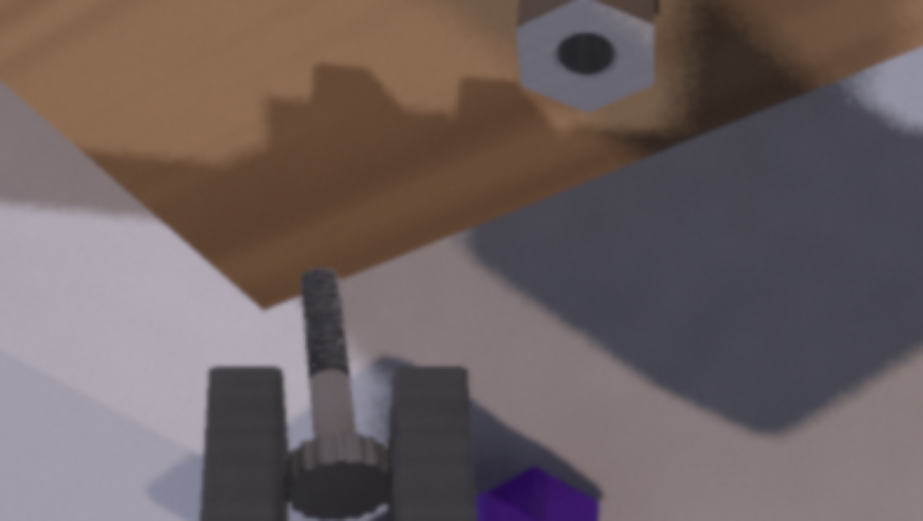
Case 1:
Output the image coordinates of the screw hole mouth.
(585, 56)
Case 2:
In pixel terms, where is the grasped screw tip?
(319, 279)
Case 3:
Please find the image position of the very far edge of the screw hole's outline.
(581, 77)
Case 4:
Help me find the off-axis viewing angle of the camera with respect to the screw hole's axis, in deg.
40.8°
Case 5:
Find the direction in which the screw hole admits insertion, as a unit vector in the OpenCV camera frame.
[0.15, -0.68, 0.72]
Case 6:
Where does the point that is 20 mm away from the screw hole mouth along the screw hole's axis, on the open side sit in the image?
(579, 278)
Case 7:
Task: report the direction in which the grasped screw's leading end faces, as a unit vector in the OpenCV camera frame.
[-0.08, -0.67, 0.74]
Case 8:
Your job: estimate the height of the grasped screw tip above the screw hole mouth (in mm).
8.3 mm
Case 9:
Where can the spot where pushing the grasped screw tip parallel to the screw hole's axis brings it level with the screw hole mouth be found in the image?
(335, 198)
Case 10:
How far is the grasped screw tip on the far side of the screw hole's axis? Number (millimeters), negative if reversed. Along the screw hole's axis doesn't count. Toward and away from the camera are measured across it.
17.7
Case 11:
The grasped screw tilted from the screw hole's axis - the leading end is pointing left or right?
left
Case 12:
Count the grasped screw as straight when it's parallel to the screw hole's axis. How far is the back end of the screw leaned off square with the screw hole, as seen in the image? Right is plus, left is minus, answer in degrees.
13.1°
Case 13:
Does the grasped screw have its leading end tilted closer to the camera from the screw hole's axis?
no
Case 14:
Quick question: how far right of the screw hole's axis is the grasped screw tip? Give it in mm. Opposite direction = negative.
-16.9
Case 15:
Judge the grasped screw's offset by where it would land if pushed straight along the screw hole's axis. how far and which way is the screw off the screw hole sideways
16.9 mm left
